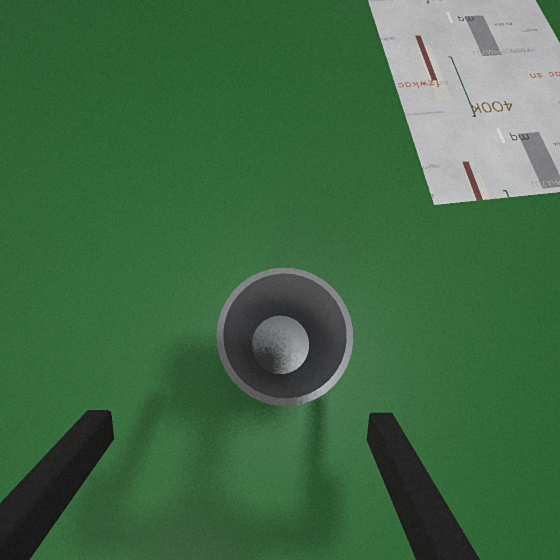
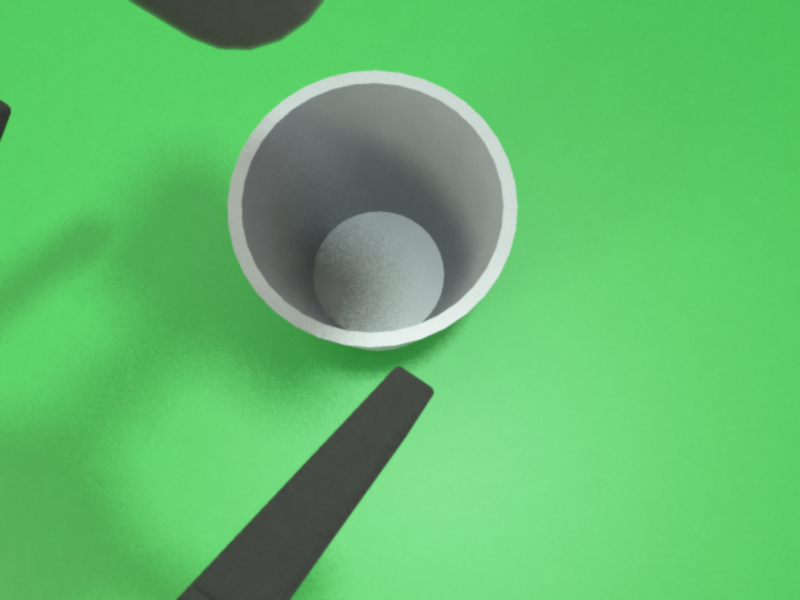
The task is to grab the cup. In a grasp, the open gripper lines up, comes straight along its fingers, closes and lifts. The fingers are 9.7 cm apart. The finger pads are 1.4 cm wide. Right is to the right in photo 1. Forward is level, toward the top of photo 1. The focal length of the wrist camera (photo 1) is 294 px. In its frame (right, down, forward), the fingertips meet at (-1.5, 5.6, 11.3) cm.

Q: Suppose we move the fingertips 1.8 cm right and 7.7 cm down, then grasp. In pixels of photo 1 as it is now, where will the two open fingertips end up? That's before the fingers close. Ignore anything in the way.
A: (203, 402) and (356, 404)

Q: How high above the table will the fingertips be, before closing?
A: 3.3 cm

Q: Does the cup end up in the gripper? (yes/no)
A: no

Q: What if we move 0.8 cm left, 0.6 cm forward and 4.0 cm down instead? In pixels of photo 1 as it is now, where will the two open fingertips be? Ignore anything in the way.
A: (140, 397) and (327, 399)

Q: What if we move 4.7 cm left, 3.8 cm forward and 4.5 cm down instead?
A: (80, 335) and (254, 338)

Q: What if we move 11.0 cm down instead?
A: (189, 398) and (320, 400)

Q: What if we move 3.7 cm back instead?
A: (95, 542) and (376, 541)
